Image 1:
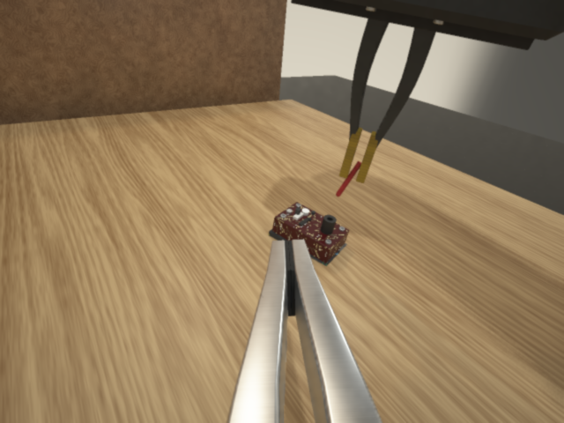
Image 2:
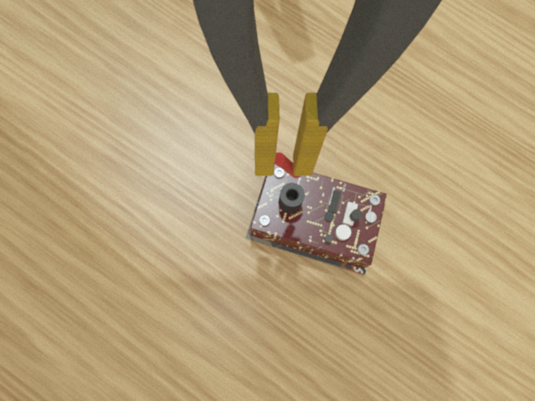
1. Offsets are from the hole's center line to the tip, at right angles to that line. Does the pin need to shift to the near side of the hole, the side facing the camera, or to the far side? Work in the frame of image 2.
near
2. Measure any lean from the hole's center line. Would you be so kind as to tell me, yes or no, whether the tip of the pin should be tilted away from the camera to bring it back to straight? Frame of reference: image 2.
No
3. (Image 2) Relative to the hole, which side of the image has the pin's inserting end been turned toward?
Right
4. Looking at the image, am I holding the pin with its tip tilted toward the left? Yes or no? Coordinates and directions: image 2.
No
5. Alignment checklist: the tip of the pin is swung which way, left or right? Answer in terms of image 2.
right
